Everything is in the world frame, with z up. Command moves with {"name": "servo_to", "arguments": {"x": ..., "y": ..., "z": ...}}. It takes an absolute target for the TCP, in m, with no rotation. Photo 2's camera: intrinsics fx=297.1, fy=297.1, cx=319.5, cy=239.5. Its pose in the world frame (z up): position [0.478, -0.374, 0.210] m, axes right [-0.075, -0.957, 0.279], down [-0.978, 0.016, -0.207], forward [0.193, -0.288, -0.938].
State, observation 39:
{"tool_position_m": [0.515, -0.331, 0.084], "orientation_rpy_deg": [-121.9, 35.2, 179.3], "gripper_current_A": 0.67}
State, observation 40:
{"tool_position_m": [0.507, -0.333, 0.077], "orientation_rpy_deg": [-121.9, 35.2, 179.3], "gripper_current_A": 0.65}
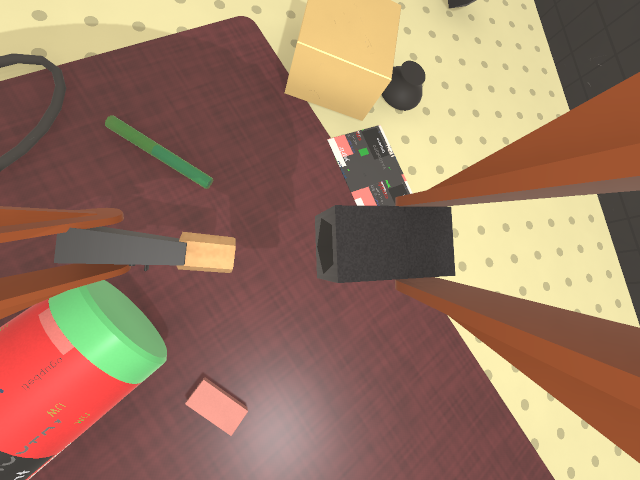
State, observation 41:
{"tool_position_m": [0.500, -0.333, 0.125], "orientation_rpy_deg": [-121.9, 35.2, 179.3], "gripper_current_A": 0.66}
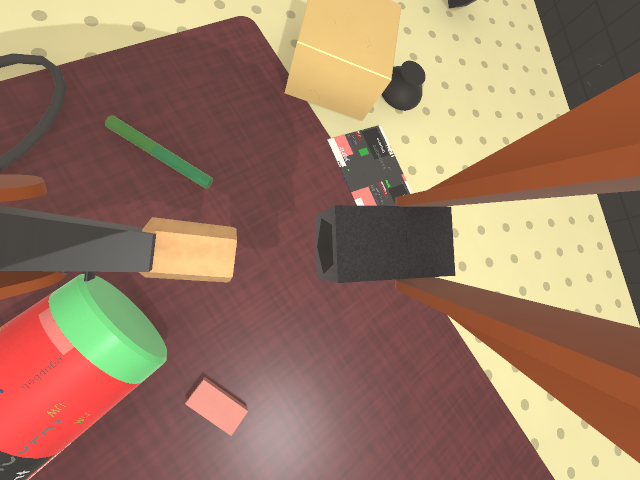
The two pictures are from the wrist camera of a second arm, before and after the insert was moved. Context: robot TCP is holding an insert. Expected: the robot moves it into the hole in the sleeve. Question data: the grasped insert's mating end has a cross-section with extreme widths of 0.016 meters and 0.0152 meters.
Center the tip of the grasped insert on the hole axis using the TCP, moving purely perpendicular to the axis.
{"name": "servo_to", "arguments": {"x": 0.501, "y": -0.333, "z": 0.132}}
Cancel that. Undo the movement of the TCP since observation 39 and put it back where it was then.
{"name": "servo_to", "arguments": {"x": 0.515, "y": -0.331, "z": 0.084}}
